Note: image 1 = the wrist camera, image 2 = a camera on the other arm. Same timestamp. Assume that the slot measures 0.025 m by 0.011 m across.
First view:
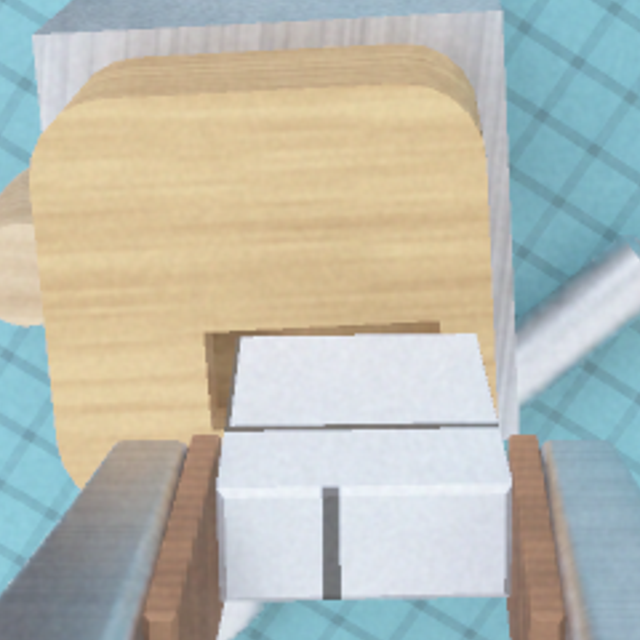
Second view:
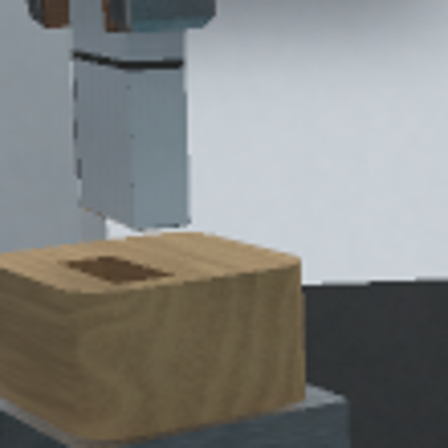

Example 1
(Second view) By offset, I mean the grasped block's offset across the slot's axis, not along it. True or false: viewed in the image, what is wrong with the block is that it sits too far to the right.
True
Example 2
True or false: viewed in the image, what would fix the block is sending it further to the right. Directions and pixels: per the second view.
False
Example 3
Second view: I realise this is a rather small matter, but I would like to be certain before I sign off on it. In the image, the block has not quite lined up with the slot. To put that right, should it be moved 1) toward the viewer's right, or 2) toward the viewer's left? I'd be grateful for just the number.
2
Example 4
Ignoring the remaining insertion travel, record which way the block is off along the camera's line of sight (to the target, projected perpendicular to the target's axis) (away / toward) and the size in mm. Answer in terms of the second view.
Toward, 2 mm
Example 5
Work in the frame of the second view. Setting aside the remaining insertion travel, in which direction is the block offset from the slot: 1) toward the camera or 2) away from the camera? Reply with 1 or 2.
1
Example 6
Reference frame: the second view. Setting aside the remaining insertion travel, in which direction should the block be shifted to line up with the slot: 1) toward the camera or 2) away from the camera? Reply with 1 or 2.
2
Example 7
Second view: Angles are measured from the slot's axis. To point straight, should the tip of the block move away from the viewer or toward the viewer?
toward
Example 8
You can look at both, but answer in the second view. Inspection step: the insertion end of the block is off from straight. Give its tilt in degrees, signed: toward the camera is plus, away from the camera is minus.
-2°
